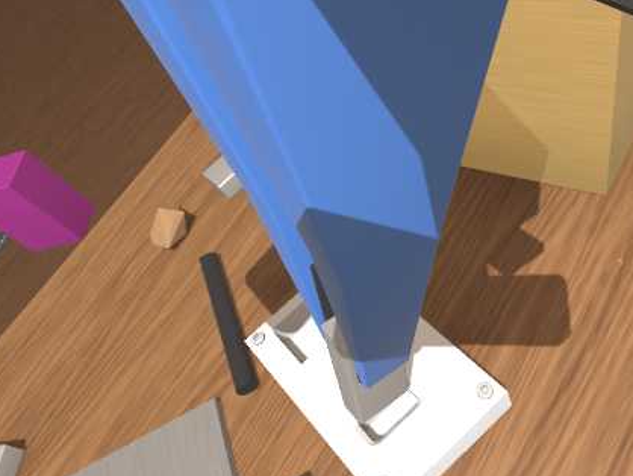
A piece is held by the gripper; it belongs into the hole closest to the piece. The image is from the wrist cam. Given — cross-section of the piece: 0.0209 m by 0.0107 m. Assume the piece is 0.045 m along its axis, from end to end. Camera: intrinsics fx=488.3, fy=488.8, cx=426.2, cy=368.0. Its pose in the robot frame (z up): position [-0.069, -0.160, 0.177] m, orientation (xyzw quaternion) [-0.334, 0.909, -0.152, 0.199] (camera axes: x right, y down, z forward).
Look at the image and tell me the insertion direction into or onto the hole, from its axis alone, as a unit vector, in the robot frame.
[0.00, 0.00, -1.00]

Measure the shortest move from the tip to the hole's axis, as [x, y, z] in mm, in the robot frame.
[0.6, 0.3, 0.0]

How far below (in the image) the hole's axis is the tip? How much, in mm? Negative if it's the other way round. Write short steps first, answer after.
Tip at (375, 397), hole at (386, 409)
Gap along the axis ≈ 12.5 mm
Pushed straight in, it lands at (387, 409)
Its miss has a component of 0.4 px down in the image
Scale that way ≈ 2.52 px/mm
Offset = 0.4 / 2.52 = 0.2 mm
=> 0.2

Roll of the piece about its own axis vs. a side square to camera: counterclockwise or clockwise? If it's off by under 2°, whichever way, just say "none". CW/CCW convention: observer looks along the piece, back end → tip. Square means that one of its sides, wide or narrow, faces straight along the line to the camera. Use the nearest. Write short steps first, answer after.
Across its tip, its midline runs from (351, 415) to (399, 381)
Square to the camera, that would run from (346, 403) to (405, 392)
So it's rolled about 29° counterclockwise
=> counterclockwise

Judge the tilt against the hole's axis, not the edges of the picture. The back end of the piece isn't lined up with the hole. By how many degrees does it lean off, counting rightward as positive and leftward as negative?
+15°

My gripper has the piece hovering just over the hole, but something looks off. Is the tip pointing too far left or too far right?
Too far left.

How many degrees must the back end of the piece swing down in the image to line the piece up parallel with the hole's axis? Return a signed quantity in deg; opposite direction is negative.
8

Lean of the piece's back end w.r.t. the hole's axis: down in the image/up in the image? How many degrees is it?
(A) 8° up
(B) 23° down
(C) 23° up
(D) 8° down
A
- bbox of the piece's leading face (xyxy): [342, 371, 408, 425]
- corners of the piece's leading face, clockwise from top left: (342, 404), (389, 371), (408, 390), (361, 425)
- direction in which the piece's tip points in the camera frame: [0.00, 0.54, 0.84]
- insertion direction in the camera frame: [0.26, 0.41, 0.87]
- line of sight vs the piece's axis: 30°
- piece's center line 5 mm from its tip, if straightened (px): (370, 392)
